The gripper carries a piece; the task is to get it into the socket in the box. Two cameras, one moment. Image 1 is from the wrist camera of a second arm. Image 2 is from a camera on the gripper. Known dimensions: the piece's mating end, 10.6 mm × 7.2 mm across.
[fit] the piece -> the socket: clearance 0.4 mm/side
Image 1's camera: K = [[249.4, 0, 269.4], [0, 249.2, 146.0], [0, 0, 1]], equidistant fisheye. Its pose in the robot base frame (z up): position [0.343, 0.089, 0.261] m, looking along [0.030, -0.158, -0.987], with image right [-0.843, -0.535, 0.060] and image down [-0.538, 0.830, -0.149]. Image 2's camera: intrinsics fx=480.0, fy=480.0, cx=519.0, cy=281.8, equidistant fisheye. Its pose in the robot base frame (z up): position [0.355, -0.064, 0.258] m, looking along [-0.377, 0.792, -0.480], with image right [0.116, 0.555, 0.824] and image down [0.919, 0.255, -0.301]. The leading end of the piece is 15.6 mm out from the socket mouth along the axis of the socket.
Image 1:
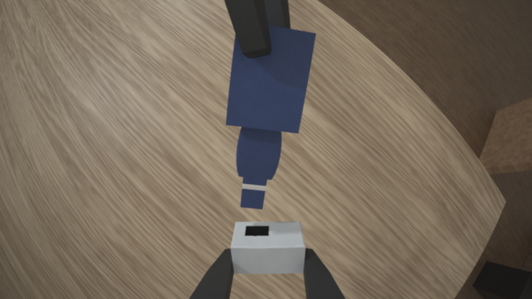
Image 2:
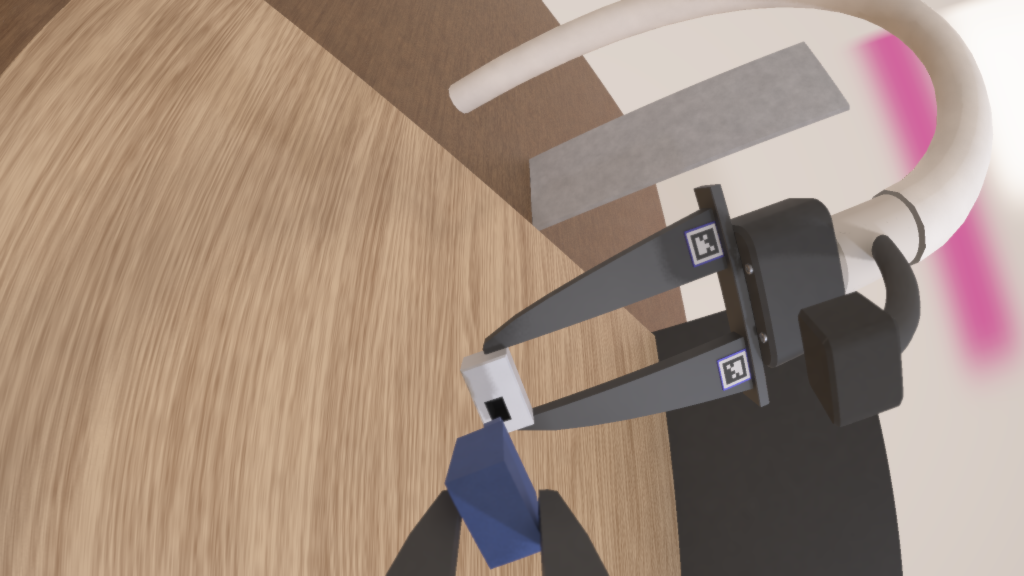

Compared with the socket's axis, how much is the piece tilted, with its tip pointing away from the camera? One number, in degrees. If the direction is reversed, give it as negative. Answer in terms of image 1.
5
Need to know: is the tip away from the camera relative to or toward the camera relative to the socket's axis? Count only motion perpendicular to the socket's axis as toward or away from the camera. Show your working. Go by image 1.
Image 1: tip at (251, 204), socket at (257, 230)
Image 2: tip at (497, 431), socket at (498, 410)
Let g be the gap along the axis, d the offset away from image 1's camera, and s the offset to the right in image 1
s ≈ -2.0 mm
In image 1 it looks 13.0 mm out along the axis: 0.79 g + 0.61 d + 0.01 s = 13.0
In image 2 it looks -0.1 mm across the axis (right is positive): -0.88 d - 0.47 s = -0.1
Solving: g = 15.6 mm, d = 1.2 mm
=> Away
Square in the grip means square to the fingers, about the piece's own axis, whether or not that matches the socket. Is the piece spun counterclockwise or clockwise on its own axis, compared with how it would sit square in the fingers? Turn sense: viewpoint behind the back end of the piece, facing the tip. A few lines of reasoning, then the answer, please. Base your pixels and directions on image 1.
Across its tip, its midline runs from (241, 203) to (261, 205)
Square in the fingers, that would run from (242, 200) to (261, 207)
So it's rolled about 23° counterclockwise
=> Counterclockwise
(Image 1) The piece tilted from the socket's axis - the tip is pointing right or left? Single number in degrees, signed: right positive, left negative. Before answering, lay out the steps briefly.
Tip at (251, 204)
50 mm back along its center line: (265, 102)
If it were straight, that would be at (246, 99)
The difference has a component of 18.3 px right
At about 2.45 px/mm, that's 18.3 / 2.45 = 7.5 mm
Its back end leans asin(7.5 / 50) = 9° that way, so its tip points left
=> -9
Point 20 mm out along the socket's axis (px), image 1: (255, 197)
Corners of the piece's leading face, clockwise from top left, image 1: (241, 199), (261, 201), (261, 209), (240, 207)
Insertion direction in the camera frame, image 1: [0.02, 0.95, 0.32]
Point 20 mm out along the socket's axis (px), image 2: (497, 431)
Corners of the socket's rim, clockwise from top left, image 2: (484, 402), (501, 396), (511, 418), (494, 424)
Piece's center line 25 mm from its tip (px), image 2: (496, 450)
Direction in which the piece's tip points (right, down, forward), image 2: [-0.04, 0.02, 1.00]
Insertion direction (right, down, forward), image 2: [-0.03, -0.15, 0.99]
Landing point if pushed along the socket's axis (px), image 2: (497, 415)
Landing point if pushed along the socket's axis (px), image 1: (253, 229)
